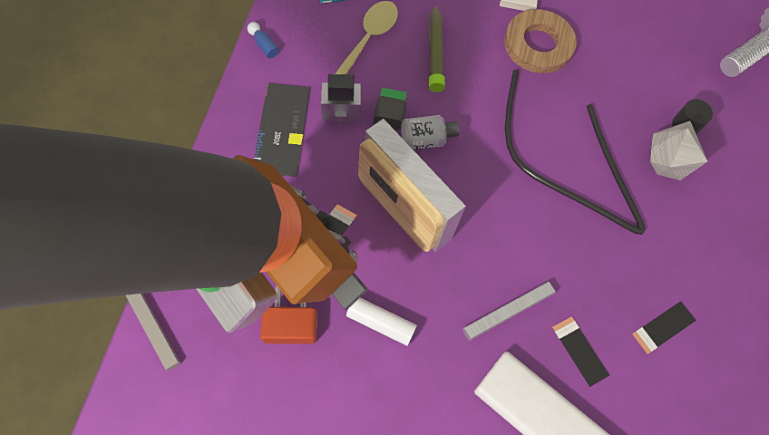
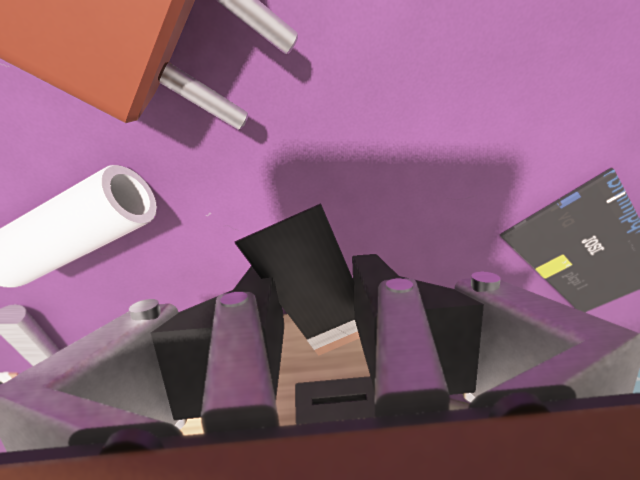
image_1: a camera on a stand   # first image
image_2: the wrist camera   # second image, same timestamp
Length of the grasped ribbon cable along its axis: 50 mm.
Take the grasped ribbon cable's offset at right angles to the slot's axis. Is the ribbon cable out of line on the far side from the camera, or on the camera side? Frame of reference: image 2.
On the far side from the camera, 5 mm.
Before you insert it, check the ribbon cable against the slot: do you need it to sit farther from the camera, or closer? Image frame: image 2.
Closer
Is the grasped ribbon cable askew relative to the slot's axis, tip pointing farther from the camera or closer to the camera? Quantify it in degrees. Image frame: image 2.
Farther, 1°
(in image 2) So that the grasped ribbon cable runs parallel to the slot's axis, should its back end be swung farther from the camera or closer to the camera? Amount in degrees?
Farther, 1°
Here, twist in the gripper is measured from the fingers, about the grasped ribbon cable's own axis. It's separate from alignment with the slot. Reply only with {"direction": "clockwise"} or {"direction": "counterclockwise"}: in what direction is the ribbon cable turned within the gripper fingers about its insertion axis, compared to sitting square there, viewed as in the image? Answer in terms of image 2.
{"direction": "counterclockwise"}
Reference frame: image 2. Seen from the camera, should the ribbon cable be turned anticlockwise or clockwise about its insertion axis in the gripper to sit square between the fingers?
Clockwise
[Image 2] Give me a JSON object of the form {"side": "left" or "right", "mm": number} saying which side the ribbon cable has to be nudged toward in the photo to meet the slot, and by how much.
{"side": "left", "mm": 2}
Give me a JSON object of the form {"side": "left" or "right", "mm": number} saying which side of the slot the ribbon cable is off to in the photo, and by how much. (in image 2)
{"side": "right", "mm": 2}
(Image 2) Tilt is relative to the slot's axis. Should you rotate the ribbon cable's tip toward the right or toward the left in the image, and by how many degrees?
Toward the left, 16°
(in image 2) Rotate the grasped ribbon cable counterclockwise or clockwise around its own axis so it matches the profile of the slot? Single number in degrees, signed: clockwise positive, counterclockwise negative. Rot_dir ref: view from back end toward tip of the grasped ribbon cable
11
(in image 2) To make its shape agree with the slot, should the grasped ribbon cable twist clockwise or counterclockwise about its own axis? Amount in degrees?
Clockwise, 11°
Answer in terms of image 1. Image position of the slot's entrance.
(382, 185)
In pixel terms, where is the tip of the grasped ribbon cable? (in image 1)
(347, 209)
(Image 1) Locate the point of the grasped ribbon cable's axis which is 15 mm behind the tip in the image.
(335, 225)
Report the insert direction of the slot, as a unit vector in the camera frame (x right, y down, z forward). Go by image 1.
[0.76, -0.57, 0.29]
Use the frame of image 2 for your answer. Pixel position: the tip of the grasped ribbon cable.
(346, 342)
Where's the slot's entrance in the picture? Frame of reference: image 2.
(339, 399)
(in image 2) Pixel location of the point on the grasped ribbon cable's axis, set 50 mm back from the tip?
(278, 224)
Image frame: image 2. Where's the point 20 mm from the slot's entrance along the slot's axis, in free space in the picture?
(339, 376)
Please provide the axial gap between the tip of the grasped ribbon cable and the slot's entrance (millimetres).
32 mm
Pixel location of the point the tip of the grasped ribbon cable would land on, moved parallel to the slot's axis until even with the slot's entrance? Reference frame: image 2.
(345, 384)
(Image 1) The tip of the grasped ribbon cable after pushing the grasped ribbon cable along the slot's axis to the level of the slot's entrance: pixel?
(380, 185)
